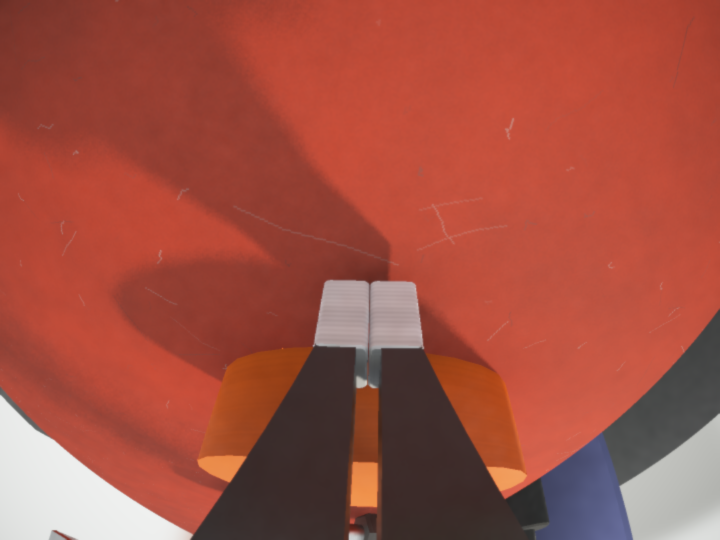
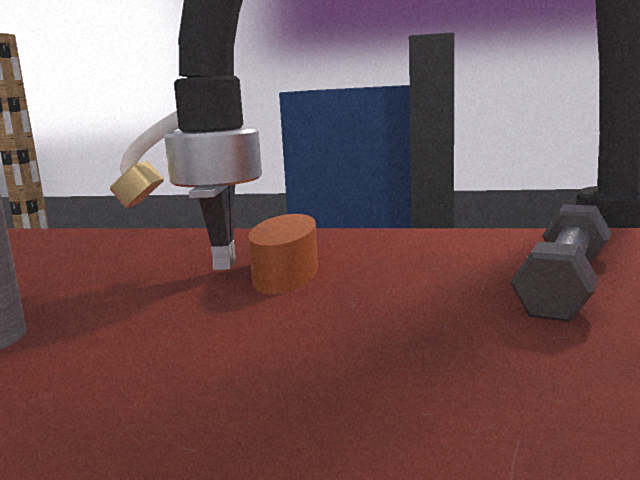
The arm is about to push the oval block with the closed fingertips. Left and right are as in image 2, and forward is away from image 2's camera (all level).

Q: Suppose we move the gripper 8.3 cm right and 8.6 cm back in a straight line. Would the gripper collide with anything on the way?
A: Yes
